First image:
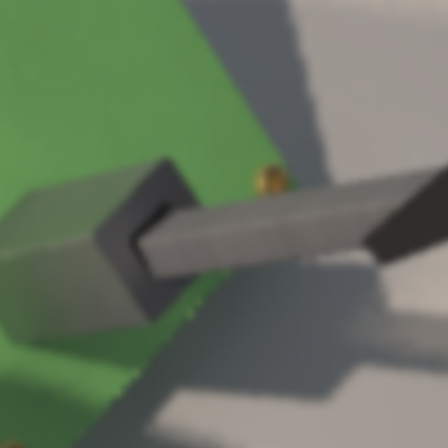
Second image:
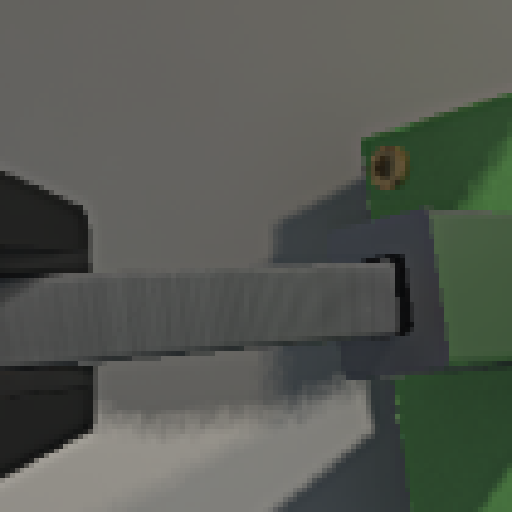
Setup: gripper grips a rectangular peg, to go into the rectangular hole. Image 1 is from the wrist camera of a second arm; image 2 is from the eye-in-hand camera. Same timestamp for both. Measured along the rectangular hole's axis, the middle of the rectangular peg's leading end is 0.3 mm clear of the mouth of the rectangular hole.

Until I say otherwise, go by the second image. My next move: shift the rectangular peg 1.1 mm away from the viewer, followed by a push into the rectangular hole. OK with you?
Not yet. That move goes the wrong way. Swing the rectangular peg's rear end 2 deg toward the viewer, pivoting on its tip. Twist it 7 deg anticlockwise, as seen from its rear end. Shift the rectangular peg 1.1 mm toward the viewer. Then guide it straight in.
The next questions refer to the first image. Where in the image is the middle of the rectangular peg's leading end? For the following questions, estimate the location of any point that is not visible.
(167, 245)
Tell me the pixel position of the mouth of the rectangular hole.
(160, 239)
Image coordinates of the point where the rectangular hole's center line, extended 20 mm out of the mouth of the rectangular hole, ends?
(263, 218)
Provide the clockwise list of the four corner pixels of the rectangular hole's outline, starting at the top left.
(167, 197), (194, 238), (153, 282), (125, 240)
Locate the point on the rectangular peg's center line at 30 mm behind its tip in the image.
(334, 219)
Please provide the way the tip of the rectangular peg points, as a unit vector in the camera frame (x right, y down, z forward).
[-0.56, 0.03, 0.83]
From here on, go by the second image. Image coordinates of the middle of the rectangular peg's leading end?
(376, 299)
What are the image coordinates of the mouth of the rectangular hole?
(385, 296)
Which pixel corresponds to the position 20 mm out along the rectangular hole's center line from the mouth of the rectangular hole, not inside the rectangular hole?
(267, 300)
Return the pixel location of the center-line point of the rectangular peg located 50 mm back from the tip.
(22, 321)
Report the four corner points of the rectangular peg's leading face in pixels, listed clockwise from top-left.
(354, 264), (394, 261), (397, 336), (358, 337)
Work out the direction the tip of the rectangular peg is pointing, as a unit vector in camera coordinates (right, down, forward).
[0.75, -0.06, 0.66]
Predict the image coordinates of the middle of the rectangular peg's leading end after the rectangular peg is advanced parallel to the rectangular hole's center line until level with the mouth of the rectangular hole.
(378, 299)
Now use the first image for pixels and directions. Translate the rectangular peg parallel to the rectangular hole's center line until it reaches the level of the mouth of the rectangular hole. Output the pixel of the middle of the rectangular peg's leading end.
(165, 245)
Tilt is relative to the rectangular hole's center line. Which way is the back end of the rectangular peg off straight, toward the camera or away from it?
Away from the camera, by 2°.
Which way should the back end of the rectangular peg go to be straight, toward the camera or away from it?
Toward the camera, by 2°.
